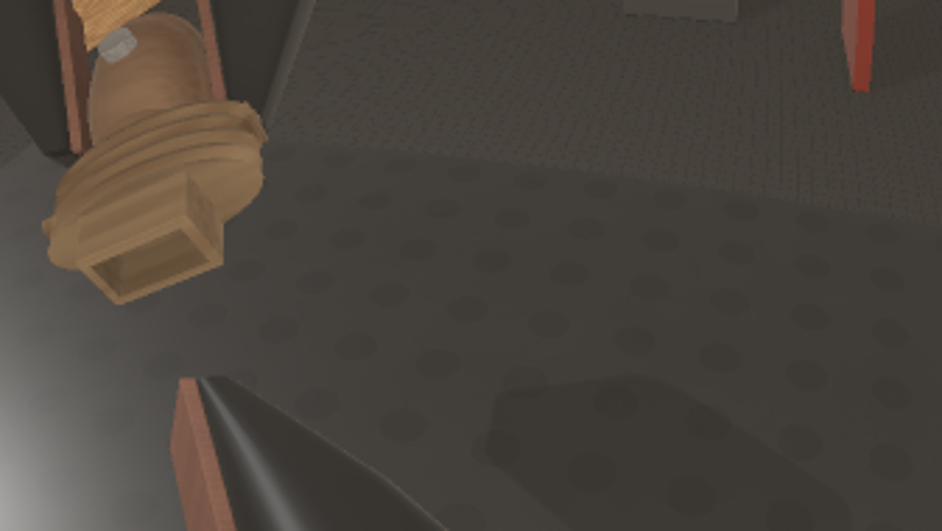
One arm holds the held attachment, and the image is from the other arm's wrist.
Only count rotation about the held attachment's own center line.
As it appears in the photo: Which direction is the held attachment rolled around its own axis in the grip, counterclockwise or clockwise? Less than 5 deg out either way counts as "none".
counterclockwise
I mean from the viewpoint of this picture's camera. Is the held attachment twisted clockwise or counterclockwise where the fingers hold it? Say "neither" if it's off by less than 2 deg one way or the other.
counterclockwise
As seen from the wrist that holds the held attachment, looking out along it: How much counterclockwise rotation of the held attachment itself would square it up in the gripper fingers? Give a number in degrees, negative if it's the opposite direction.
18
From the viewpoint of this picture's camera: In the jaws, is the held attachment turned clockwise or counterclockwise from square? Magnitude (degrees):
18 deg counterclockwise
